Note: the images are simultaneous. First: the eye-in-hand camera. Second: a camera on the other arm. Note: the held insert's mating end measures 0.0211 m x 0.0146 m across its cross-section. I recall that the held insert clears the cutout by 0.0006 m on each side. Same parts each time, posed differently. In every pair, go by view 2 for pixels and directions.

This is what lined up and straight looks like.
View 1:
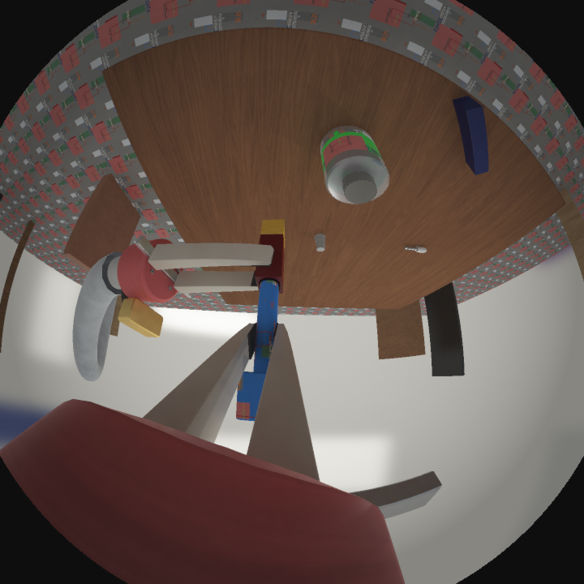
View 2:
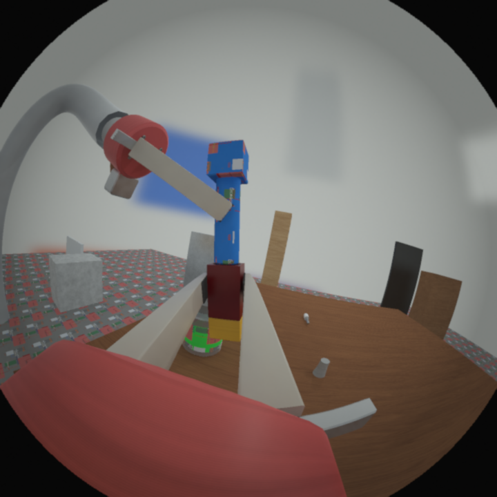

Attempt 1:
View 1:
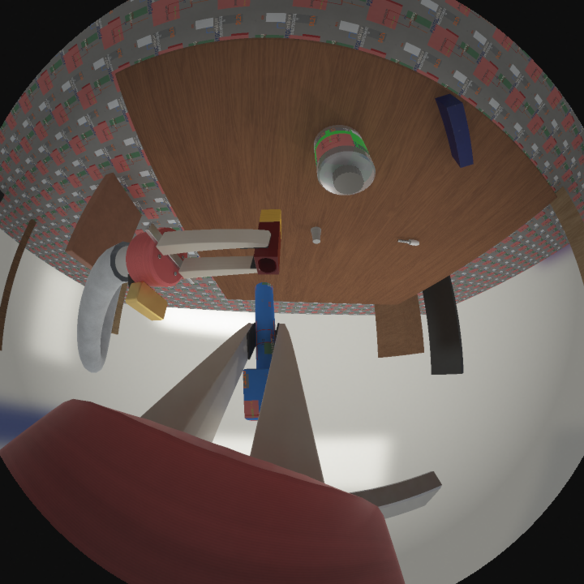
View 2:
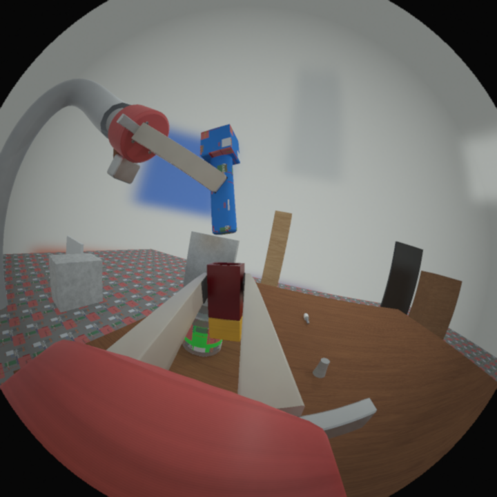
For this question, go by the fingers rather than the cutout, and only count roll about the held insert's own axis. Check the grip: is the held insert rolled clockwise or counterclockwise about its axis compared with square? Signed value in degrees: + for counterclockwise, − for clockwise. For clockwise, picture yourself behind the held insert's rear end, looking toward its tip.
-4
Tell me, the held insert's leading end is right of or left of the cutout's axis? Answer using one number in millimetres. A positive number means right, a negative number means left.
-2
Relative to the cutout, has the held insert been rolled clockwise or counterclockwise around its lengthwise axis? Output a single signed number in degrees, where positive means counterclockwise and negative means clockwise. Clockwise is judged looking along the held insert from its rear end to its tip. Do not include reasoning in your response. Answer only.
-5
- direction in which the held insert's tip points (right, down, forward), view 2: [0.09, 0.99, -0.09]

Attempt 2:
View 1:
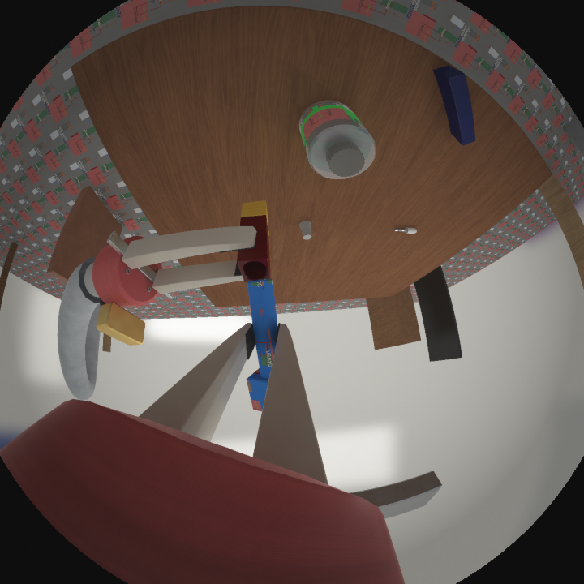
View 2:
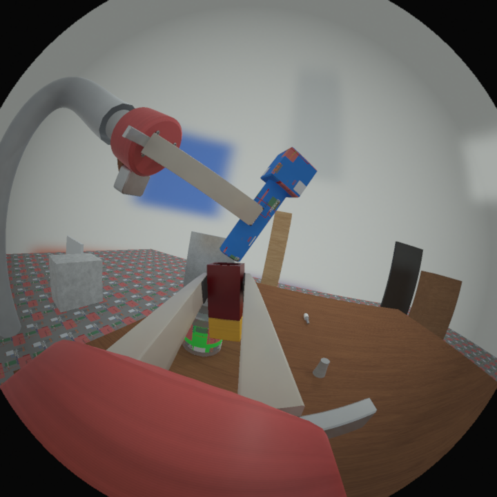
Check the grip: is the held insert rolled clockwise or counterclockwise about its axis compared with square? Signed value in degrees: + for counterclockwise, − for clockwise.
22
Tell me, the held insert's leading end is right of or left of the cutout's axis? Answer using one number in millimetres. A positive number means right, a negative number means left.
2
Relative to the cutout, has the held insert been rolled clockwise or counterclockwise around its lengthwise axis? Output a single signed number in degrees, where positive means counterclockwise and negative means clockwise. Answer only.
26
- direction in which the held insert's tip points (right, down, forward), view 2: [-0.58, 0.81, 0.09]

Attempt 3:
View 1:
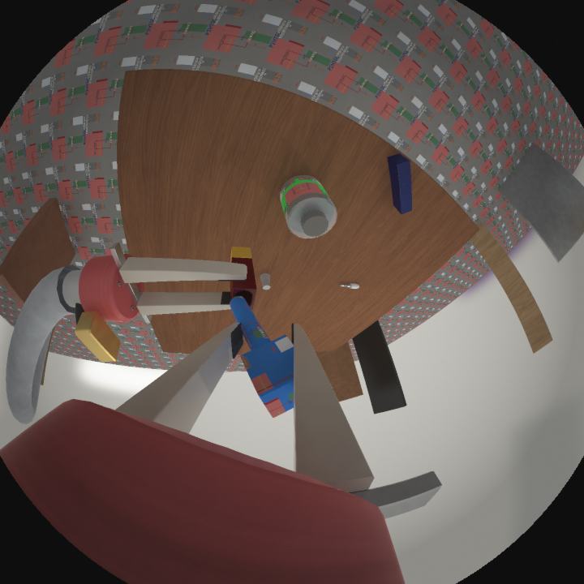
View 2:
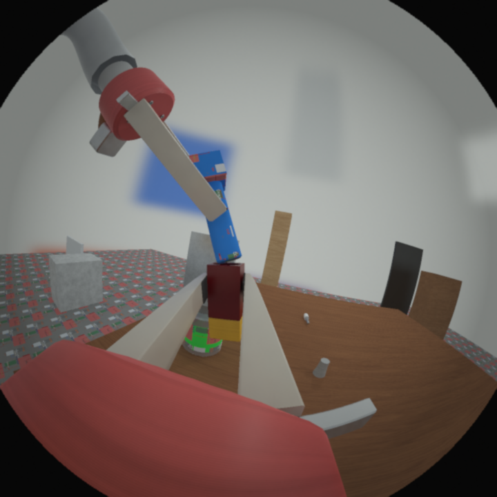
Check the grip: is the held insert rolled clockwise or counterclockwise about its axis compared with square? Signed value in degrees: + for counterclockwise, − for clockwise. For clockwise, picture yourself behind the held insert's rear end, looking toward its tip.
11
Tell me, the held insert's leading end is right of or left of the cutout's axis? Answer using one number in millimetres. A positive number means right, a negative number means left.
3
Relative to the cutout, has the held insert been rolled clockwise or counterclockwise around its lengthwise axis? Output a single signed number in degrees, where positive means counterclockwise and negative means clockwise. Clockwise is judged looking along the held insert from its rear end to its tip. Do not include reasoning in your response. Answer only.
20
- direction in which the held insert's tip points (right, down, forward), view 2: [0.28, 0.94, -0.18]

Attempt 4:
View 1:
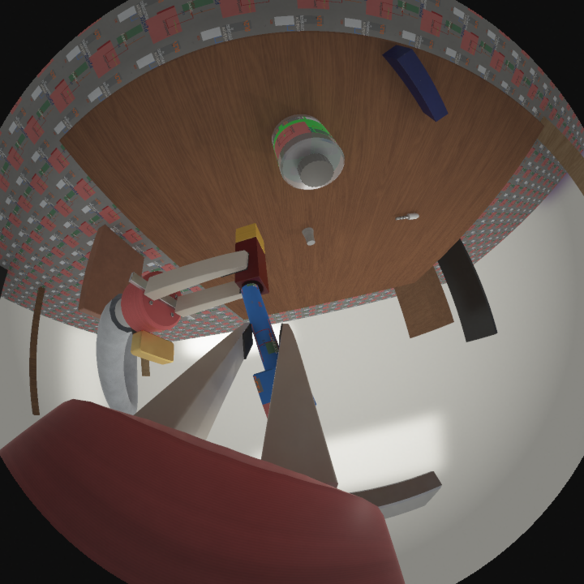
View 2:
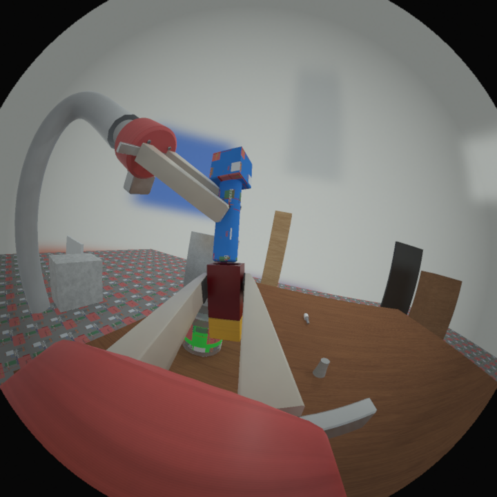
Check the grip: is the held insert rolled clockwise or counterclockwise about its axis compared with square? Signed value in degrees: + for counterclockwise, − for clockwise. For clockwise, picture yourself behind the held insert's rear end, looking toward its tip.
1
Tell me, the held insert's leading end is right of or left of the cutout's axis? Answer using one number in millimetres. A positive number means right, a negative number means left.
-2
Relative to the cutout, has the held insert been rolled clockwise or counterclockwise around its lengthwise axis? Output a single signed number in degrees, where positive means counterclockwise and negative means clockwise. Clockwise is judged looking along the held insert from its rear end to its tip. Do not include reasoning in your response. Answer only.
-12
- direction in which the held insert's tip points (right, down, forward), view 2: [-0.04, 0.99, -0.16]
